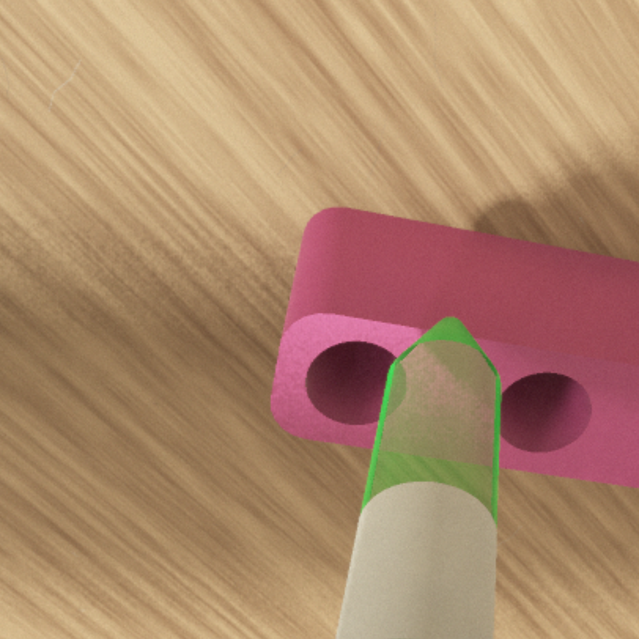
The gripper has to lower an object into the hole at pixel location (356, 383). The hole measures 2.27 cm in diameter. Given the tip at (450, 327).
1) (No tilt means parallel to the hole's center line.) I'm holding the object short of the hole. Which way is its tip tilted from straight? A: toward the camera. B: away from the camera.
A
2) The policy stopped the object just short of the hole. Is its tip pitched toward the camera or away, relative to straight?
Its tip is pitched toward the camera.
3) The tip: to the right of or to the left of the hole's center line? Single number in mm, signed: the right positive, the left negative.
20.3
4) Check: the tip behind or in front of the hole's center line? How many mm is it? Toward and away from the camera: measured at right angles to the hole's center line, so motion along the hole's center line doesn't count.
18.8 mm in front
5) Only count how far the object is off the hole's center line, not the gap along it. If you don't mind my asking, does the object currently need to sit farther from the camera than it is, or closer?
farther
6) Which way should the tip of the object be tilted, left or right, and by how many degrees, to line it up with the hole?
Left, 6.2 degrees
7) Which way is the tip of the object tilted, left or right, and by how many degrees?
Right, 6.2 degrees
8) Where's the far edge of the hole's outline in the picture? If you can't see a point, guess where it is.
(357, 425)
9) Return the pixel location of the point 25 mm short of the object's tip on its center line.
(442, 404)
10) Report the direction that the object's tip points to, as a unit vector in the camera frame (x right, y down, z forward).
[0.04, -0.50, 0.87]
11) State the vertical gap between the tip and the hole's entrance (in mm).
7.0
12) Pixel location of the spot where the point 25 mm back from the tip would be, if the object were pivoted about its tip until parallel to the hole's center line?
(456, 397)
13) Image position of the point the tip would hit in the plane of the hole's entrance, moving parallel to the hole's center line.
(449, 310)
